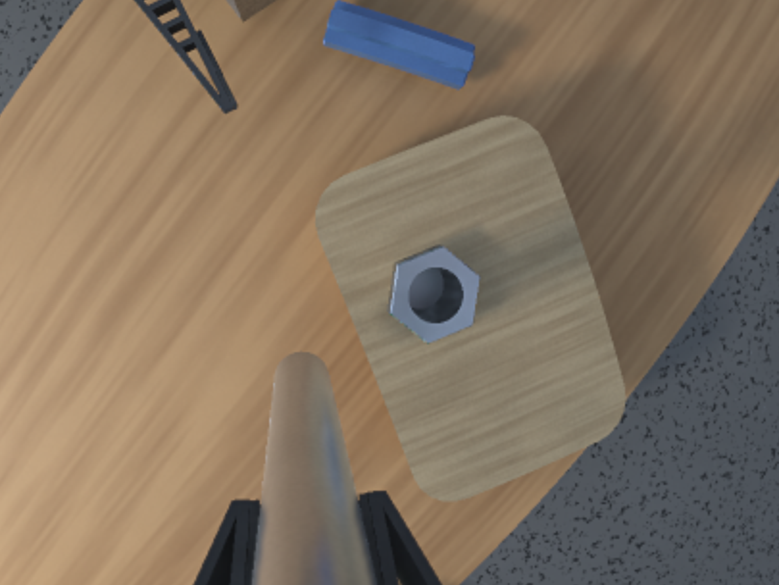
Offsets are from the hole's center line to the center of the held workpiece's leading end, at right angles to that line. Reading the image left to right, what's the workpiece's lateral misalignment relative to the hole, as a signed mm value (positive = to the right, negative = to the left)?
-33.0 mm

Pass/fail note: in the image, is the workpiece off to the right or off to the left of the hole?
Off to the left

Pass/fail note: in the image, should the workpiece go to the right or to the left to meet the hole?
To the right

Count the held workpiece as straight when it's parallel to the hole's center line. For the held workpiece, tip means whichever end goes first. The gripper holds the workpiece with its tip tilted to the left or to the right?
The tip is tilted to the left.

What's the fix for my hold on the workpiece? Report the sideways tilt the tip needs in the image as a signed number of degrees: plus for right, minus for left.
2°

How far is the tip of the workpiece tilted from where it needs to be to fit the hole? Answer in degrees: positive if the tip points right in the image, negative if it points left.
-2°

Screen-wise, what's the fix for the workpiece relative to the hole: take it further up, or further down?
Take it further up on the screen.

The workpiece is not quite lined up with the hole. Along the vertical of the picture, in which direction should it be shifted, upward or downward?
Upward
